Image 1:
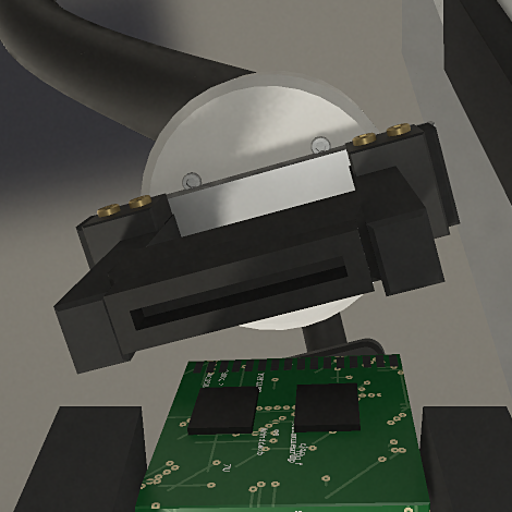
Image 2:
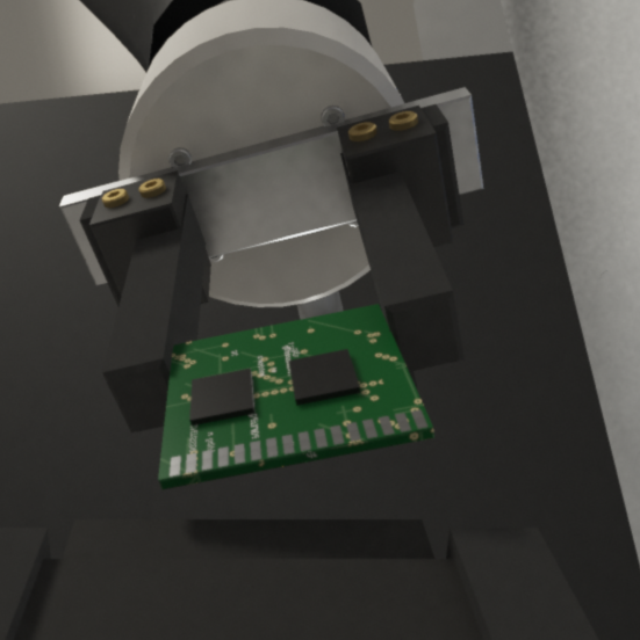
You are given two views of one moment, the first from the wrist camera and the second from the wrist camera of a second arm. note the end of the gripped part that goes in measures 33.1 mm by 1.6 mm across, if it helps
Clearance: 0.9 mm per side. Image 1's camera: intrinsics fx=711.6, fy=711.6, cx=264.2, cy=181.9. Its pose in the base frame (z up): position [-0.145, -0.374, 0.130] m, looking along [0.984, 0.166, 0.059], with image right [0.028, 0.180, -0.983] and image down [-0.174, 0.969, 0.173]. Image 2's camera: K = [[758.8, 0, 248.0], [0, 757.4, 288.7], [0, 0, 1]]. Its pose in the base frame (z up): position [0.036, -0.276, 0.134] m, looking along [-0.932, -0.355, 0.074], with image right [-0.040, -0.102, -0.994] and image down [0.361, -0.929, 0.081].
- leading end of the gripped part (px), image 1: (292, 361)
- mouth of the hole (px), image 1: (237, 294)
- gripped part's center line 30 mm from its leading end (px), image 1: (281, 489)
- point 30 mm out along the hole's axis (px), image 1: (209, 380)
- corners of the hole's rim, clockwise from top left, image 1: (129, 310), (342, 255), (348, 276), (136, 330)
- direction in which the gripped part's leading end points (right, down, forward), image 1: [0.08, -0.25, 0.96]
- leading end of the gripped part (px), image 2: (295, 460)
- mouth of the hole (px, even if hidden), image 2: (248, 553)
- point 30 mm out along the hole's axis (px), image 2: (248, 425)
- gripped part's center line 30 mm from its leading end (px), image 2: (277, 339)
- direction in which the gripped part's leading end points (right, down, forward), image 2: [0.04, 0.42, -0.91]
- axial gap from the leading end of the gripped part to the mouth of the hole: 1.4 mm
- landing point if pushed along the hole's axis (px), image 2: (296, 467)
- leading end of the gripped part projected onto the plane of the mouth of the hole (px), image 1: (293, 357)
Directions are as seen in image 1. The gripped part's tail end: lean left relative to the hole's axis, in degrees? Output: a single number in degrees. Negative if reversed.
0
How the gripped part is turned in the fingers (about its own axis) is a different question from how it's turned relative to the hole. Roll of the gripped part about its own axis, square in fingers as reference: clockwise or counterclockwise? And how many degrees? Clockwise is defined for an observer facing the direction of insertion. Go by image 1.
counterclockwise, 4 degrees
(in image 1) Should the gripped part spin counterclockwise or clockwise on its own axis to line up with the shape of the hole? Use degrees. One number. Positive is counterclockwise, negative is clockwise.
12
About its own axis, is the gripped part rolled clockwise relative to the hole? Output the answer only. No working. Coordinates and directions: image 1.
yes
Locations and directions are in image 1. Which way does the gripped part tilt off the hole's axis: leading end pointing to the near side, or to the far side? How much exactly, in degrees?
near side, 4 degrees
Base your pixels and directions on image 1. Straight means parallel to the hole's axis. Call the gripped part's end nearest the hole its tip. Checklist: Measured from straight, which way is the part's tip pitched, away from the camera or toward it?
The tip is pitched 4° toward the camera.
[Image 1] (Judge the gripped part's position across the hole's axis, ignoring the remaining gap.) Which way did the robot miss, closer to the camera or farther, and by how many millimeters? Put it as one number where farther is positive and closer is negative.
+8.8 mm
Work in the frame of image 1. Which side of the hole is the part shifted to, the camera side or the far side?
The far side, 8.8 mm.
